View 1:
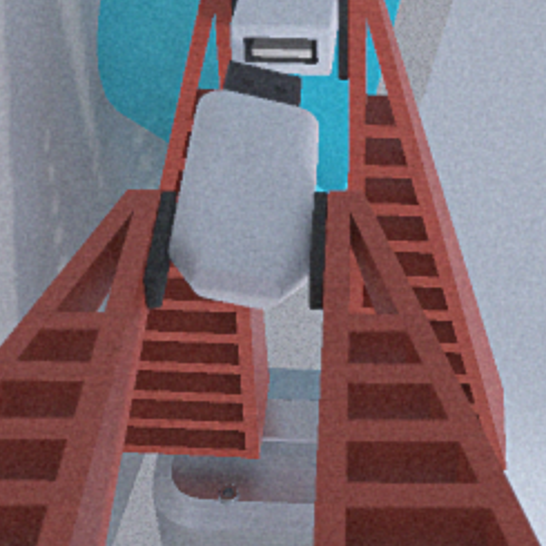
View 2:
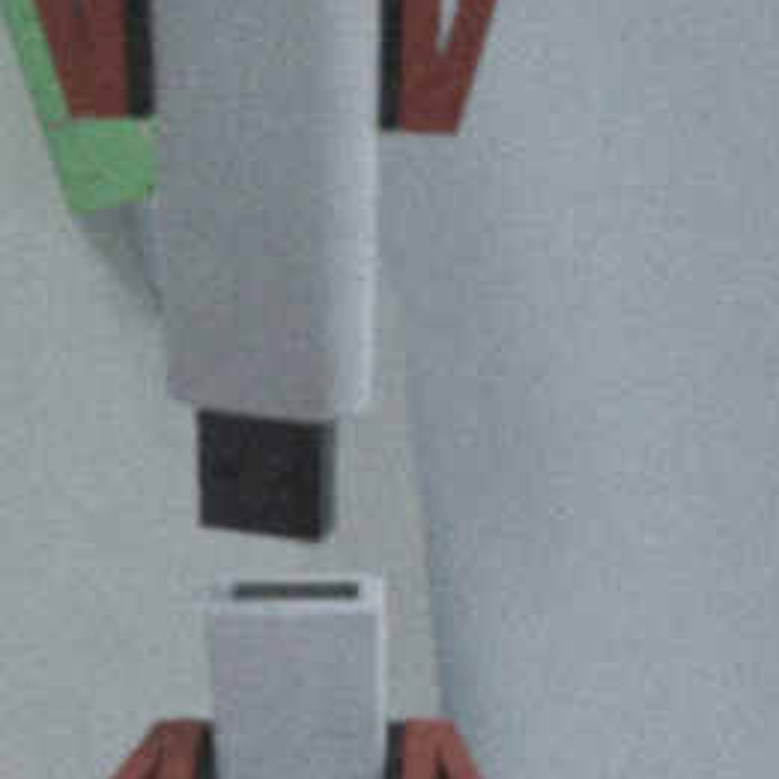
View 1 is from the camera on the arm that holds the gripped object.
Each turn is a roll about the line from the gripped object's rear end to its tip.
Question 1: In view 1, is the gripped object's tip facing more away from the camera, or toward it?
away

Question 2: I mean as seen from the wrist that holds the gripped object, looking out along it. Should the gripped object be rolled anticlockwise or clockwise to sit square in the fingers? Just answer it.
anticlockwise
